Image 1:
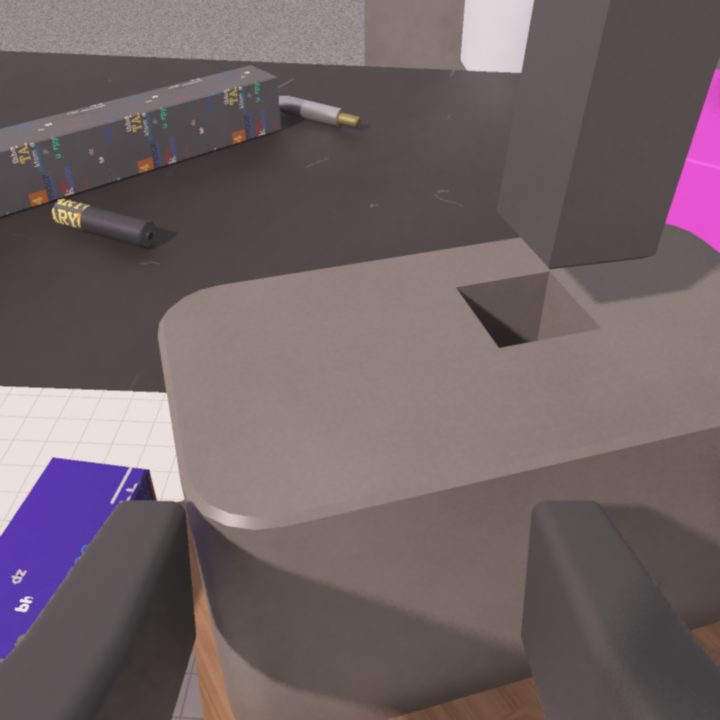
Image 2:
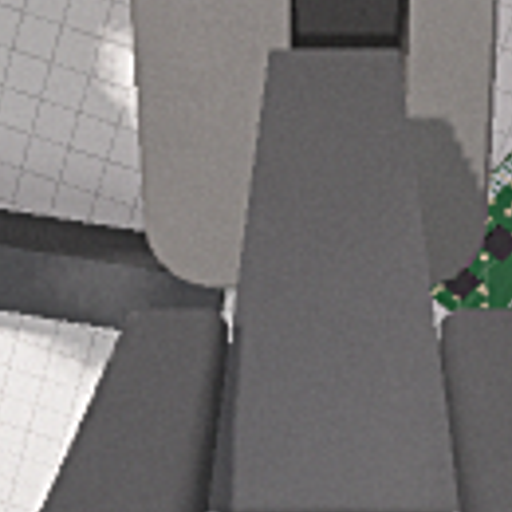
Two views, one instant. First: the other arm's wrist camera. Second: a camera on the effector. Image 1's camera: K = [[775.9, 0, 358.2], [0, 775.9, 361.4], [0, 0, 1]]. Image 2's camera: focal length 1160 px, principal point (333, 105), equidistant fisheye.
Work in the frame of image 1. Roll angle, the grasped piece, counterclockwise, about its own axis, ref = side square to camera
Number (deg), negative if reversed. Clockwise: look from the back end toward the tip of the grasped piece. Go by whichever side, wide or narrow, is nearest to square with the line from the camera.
35.0

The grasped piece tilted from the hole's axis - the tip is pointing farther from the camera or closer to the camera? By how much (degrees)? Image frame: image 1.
Closer, 1.7°

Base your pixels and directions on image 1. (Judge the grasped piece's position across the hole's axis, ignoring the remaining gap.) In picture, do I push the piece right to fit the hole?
No

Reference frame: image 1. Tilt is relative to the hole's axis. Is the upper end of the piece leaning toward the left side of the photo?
No

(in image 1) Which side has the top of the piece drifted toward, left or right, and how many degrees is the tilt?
Right, 2.8°

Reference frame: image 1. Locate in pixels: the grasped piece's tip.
(571, 238)

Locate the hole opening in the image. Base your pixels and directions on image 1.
(525, 307)

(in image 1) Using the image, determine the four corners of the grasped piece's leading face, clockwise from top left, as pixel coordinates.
(504, 219), (590, 211), (642, 258), (550, 269)

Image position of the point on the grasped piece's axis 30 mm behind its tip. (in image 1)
(621, 37)

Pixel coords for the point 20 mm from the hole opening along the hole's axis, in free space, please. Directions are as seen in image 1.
(543, 198)

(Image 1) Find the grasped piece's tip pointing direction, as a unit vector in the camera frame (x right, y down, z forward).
[-0.05, 0.79, 0.61]

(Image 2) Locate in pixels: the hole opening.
(349, 43)

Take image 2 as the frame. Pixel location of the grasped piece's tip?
(334, 105)

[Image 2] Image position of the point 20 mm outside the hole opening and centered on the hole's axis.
(350, 89)

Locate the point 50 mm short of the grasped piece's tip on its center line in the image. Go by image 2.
(333, 306)

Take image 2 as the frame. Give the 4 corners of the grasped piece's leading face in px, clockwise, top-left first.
(277, 53), (390, 53), (388, 154), (280, 154)

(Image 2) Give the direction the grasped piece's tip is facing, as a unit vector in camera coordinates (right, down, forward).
[0.00, -0.41, 0.91]

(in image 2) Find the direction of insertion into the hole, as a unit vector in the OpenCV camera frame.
[0.00, -0.36, 0.93]

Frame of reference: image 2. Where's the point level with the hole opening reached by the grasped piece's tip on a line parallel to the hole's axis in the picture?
(334, 72)

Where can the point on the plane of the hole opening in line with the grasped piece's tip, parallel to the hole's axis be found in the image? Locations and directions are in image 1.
(557, 309)

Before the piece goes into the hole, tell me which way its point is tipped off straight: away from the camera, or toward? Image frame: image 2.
Toward
